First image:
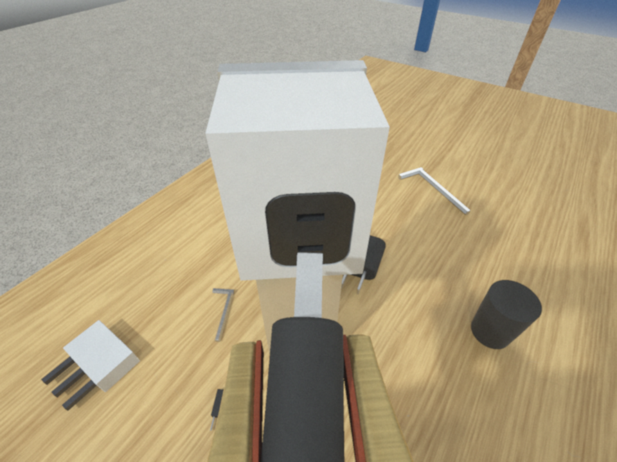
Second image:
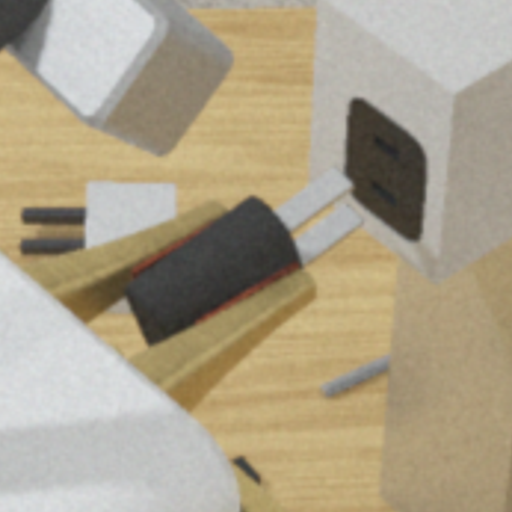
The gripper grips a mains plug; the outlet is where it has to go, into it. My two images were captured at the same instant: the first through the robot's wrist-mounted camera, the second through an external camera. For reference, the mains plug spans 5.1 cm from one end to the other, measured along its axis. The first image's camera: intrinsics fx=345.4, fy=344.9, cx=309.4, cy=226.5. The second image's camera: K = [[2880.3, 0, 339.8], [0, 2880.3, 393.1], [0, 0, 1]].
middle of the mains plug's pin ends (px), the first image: (309, 262)
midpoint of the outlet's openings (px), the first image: (310, 233)
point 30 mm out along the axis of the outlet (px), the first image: (320, 331)
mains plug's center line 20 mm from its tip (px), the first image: (307, 339)
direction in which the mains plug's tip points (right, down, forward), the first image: [0.03, -0.88, 0.47]
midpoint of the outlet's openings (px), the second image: (385, 171)
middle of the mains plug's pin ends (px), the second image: (350, 195)
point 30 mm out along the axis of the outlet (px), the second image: (277, 235)
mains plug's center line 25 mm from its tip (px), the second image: (255, 265)
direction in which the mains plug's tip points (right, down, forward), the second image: [0.78, -0.59, 0.21]
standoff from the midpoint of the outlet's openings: 8.8 mm
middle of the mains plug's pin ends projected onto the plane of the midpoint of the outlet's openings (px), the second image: (381, 176)
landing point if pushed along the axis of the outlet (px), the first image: (307, 238)
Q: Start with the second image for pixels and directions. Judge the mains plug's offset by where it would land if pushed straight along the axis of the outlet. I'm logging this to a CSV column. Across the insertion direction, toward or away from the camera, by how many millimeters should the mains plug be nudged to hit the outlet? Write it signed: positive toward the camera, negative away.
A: 2.2
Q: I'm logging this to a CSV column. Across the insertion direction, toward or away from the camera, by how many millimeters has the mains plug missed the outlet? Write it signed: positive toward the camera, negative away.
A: -2.2
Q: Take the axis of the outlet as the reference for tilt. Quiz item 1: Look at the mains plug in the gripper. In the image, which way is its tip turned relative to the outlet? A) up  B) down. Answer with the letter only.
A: A
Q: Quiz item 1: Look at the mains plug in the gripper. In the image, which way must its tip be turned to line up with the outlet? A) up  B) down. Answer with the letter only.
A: B
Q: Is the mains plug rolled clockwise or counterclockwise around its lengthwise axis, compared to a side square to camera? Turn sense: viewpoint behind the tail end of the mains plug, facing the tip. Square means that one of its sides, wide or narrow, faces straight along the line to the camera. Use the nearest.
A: counterclockwise
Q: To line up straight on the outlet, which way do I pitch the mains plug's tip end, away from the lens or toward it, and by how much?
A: Away from the lens, 17°
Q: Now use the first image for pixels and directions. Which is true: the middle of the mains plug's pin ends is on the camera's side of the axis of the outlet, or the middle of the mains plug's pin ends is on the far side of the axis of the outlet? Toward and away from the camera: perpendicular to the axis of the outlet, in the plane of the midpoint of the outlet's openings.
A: far side
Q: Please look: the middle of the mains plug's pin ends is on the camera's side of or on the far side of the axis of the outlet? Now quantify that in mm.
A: 2.0 mm to the far side
